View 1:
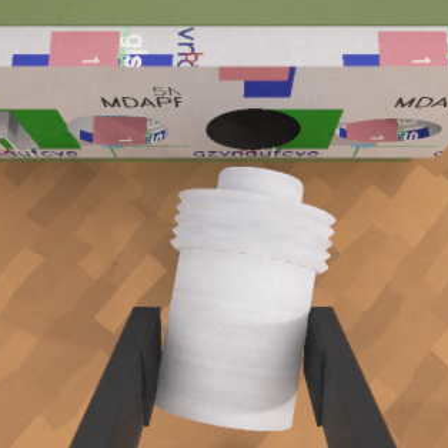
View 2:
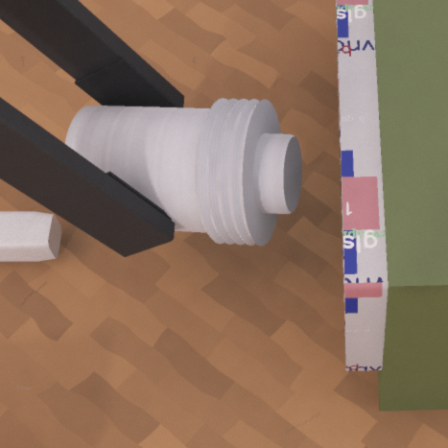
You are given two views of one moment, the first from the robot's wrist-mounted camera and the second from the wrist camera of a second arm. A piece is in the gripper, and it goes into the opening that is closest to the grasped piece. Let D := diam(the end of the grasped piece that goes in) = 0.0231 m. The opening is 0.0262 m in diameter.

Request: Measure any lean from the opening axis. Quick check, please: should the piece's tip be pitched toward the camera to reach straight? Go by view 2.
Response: No

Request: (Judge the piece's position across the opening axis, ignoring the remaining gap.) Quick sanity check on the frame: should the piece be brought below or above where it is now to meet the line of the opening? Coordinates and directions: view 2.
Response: Above

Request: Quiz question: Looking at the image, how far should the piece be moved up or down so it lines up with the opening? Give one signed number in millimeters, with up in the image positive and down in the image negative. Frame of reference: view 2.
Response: +2 mm

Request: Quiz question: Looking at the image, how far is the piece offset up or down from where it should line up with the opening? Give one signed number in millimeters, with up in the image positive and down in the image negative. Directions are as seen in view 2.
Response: -2 mm

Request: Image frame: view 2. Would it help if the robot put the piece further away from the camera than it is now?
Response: Yes

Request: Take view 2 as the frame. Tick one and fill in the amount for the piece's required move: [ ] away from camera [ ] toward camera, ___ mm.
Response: Away from camera, 1 mm

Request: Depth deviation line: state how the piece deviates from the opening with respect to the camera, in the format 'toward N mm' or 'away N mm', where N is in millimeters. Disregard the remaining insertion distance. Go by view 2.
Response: toward 1 mm

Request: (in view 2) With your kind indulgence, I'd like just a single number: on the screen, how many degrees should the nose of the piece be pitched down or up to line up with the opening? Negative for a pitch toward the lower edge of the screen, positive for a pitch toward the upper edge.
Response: +3.5°
